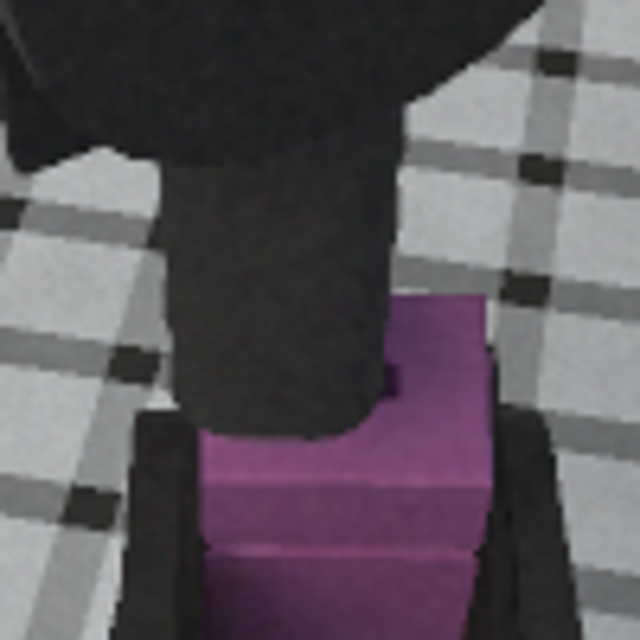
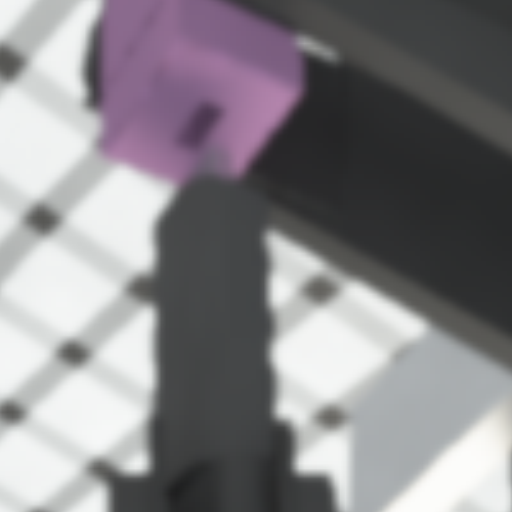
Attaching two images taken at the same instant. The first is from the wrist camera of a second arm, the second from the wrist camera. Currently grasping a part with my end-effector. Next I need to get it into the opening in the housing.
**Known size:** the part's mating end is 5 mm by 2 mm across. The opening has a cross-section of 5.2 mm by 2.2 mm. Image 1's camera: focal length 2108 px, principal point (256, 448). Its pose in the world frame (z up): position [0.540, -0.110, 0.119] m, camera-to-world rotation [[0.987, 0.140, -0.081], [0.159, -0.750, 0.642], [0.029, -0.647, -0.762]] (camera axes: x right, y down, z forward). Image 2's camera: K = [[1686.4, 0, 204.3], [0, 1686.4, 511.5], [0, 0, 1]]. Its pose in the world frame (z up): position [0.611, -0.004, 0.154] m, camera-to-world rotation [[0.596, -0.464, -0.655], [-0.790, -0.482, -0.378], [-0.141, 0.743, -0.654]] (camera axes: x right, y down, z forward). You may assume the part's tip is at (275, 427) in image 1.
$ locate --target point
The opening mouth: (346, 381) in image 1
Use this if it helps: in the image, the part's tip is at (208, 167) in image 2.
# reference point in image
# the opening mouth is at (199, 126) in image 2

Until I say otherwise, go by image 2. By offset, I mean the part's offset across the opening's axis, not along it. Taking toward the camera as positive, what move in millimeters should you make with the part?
4.4 mm
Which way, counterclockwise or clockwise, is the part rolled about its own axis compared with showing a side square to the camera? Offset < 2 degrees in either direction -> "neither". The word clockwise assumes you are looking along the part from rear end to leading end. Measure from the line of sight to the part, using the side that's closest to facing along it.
clockwise
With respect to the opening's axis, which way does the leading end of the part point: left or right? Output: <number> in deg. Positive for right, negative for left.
0.0
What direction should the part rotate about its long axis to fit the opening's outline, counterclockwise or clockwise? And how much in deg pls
counterclockwise, 0.7 degrees
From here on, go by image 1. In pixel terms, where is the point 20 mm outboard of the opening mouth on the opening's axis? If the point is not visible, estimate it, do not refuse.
(364, 129)
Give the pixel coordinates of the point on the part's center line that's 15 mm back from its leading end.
(277, 251)
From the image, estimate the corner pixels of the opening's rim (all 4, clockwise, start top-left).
(294, 361), (399, 363), (400, 401), (293, 399)
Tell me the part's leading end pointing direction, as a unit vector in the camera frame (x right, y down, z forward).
[0.00, 0.49, 0.87]
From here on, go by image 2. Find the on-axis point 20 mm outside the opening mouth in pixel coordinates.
(203, 314)
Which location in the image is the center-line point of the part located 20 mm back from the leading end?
(213, 353)
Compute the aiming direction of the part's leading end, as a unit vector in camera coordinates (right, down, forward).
[-0.02, -0.82, 0.57]
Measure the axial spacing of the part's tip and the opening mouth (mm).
0.2 mm
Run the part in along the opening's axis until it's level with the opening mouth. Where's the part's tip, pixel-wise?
(208, 166)
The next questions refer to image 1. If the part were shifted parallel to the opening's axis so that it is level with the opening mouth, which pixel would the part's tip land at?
(275, 428)
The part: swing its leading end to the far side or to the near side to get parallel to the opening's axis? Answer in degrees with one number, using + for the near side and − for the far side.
0.0
